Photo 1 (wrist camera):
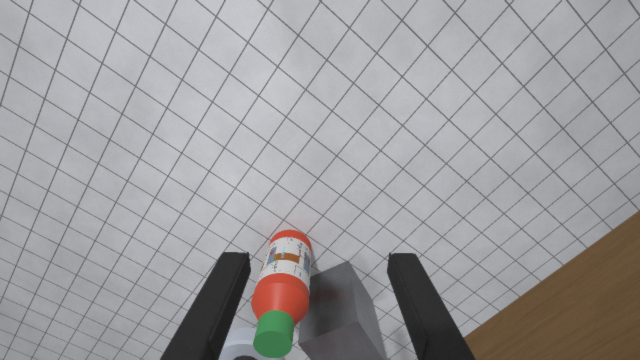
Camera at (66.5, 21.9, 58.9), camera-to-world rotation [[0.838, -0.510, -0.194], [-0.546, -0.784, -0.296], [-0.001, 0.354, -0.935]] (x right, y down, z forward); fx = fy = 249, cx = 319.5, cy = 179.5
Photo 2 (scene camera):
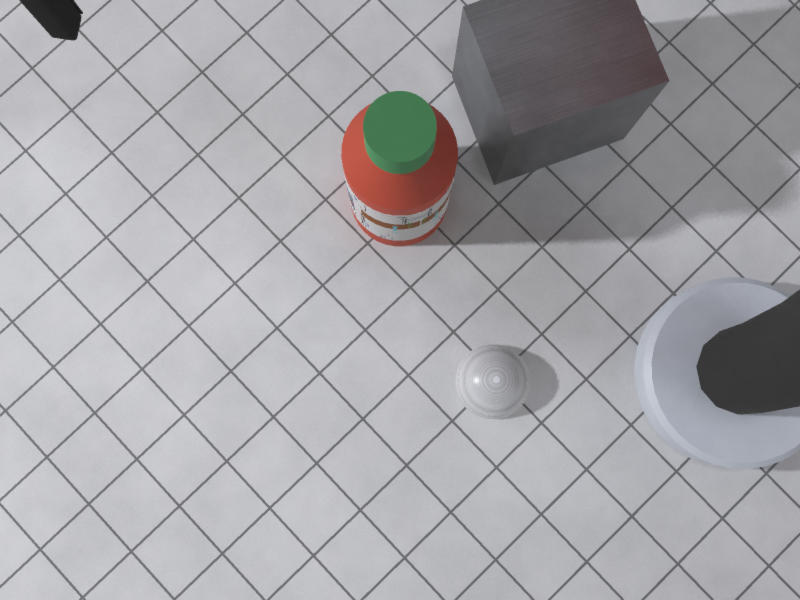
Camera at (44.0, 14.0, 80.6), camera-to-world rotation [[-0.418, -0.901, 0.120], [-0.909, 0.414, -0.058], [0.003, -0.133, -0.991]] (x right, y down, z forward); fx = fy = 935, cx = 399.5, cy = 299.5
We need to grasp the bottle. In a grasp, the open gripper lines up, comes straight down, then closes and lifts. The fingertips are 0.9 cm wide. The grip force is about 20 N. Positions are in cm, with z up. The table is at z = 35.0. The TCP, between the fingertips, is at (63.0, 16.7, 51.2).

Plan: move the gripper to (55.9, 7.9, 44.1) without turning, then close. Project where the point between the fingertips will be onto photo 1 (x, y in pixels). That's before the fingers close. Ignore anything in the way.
(305, 318)

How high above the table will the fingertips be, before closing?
9.1 cm

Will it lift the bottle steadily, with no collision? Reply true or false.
false

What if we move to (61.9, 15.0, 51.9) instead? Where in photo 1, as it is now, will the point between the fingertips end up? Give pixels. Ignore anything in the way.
(318, 317)

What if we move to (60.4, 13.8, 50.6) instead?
(305, 322)

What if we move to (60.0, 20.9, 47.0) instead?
(225, 177)

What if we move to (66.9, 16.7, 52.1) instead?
(420, 225)
